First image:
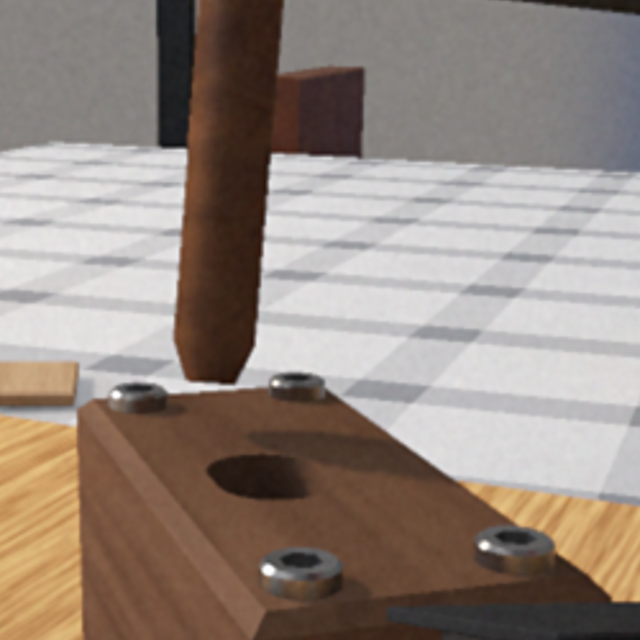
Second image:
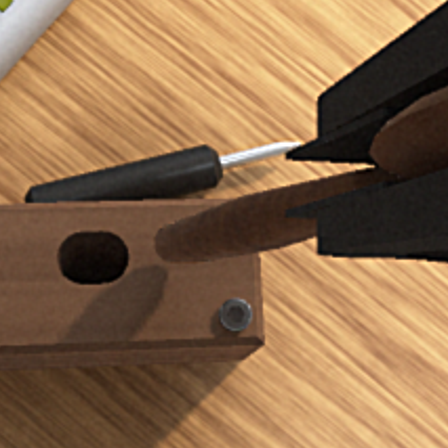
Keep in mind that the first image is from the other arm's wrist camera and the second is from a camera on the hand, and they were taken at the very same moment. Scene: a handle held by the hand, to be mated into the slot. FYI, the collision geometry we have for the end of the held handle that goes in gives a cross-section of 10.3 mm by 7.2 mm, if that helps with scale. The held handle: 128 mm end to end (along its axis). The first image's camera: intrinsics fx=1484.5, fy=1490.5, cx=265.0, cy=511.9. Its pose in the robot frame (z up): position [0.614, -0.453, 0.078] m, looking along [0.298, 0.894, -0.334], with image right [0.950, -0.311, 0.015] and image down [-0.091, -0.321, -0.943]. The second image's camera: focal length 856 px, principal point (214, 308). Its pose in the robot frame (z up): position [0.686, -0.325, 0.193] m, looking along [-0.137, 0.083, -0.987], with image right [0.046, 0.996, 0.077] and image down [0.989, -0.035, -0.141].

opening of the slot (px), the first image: (267, 476)
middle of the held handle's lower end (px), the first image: (210, 384)
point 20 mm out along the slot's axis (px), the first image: (271, 249)
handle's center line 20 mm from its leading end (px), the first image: (227, 174)
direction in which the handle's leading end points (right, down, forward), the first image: [-0.08, 0.99, 0.08]
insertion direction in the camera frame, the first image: [-0.01, 0.94, 0.33]
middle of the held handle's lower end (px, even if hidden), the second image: (177, 245)
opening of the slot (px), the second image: (93, 257)
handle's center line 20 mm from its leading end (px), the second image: (209, 236)
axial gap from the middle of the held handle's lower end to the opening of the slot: 4.6 mm
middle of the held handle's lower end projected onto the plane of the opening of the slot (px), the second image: (176, 250)
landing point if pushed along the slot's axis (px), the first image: (210, 429)

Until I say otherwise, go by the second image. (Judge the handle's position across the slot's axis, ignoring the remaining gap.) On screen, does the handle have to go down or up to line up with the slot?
Down

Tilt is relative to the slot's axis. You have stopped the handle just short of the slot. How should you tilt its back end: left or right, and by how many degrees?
Left, 13°

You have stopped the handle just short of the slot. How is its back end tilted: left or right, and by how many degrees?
Right, 13°

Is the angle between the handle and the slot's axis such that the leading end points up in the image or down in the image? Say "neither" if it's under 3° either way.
up

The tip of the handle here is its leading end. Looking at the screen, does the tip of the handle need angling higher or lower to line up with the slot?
Lower
